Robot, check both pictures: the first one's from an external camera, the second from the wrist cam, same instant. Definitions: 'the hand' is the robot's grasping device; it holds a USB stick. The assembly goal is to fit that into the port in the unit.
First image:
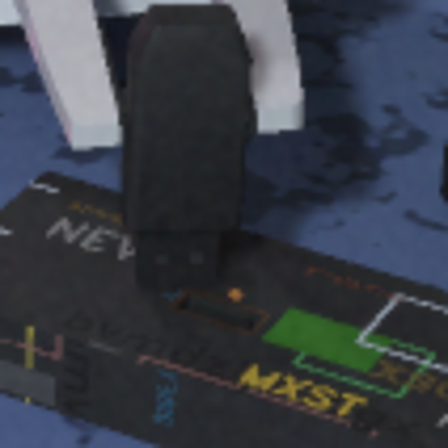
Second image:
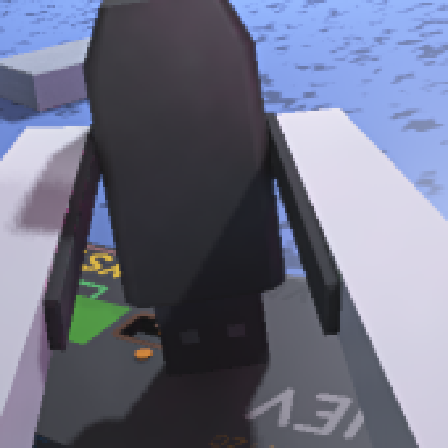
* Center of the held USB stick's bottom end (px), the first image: [175, 283]
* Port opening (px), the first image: [219, 311]
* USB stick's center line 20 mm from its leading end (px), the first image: [182, 169]
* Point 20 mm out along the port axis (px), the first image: [228, 196]
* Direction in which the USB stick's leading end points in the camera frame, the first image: [-0.06, 0.91, 0.42]
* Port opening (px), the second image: [169, 334]
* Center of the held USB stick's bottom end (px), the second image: [218, 361]
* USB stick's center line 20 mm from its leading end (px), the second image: [195, 220]
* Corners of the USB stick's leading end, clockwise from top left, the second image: [167, 357], [266, 343], [271, 363], [166, 377]
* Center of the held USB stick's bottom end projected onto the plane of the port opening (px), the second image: [218, 361]
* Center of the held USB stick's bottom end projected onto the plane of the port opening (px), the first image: [174, 284]
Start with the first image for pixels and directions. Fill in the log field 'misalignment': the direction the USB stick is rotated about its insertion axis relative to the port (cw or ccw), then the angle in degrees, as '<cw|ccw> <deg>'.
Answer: ccw 34
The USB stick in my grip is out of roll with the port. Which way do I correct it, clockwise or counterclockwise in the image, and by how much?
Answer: Clockwise, by 34°.
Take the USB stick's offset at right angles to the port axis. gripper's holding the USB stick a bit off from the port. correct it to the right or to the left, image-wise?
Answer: to the right
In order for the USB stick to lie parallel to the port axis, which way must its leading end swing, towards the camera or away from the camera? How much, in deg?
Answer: 0 degrees
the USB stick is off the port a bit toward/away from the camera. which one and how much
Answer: away, 7.0 mm
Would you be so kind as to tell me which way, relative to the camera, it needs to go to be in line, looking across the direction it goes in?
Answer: Toward the camera
